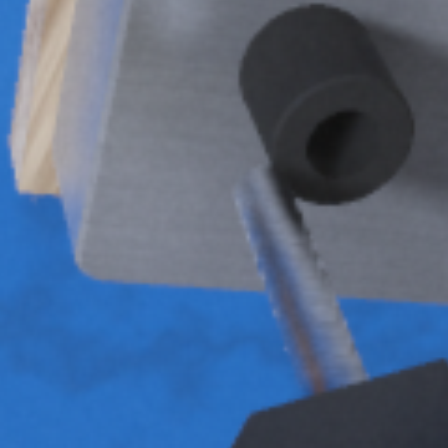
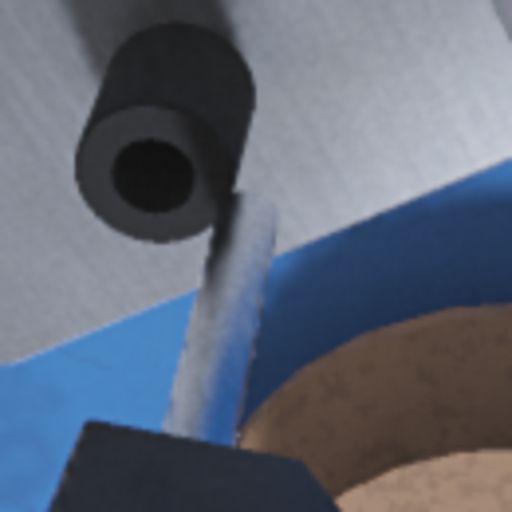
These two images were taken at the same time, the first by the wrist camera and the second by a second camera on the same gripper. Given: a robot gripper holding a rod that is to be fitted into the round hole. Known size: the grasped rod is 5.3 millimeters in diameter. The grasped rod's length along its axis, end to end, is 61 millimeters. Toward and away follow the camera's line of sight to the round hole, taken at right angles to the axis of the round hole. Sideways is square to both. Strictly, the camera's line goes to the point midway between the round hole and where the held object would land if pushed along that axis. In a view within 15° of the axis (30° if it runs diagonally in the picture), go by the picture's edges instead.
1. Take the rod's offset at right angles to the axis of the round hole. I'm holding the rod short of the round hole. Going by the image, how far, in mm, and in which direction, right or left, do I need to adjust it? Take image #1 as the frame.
8.6 mm, right

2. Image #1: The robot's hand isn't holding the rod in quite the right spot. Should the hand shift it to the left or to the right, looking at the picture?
It should shift it to the right.

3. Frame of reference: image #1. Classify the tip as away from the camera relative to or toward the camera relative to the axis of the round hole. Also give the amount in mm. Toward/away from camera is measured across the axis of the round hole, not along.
Away, 0.4 mm

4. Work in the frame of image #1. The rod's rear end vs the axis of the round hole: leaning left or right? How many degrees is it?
Left, 1°

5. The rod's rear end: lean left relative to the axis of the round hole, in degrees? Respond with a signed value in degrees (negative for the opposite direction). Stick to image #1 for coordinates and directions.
1

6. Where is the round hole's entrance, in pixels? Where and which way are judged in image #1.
(343,144)

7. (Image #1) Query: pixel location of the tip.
(260,189)

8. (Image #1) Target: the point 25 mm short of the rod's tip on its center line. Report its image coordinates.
(326,362)

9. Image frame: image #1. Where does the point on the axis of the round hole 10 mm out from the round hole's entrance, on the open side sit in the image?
(374,207)

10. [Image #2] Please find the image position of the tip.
(248,215)

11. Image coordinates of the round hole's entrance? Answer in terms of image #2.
(153,176)

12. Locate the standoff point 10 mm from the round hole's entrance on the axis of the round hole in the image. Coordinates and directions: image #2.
(131,245)

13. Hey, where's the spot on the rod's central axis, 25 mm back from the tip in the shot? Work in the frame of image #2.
(204,412)

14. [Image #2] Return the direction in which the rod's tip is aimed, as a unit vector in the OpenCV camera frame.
[0.22, -0.73, 0.65]

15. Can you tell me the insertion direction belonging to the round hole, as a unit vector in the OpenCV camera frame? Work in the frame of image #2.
[0.23, -0.71, 0.66]

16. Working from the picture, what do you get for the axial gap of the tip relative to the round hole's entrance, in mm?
0.2 mm

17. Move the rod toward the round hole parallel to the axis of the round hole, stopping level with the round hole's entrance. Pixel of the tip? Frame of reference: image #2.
(248,214)

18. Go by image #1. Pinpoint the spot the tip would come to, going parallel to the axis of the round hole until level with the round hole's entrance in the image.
(260,188)
